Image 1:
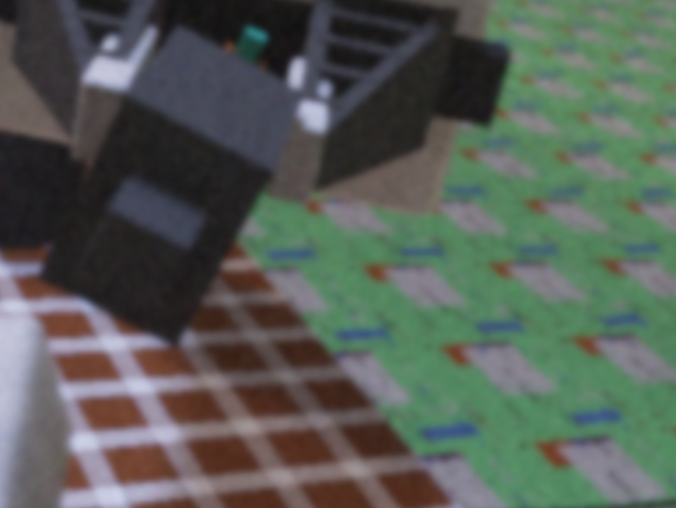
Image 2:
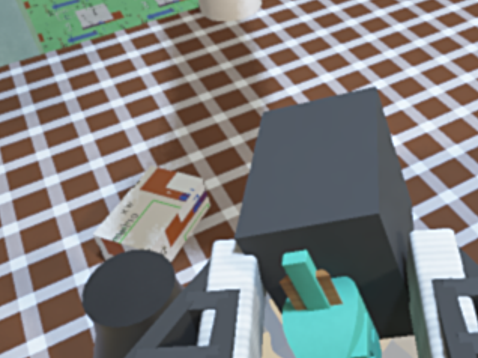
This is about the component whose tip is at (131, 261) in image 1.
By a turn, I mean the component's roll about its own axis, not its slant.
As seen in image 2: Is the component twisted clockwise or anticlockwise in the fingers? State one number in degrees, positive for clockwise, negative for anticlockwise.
-15
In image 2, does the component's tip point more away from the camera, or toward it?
away
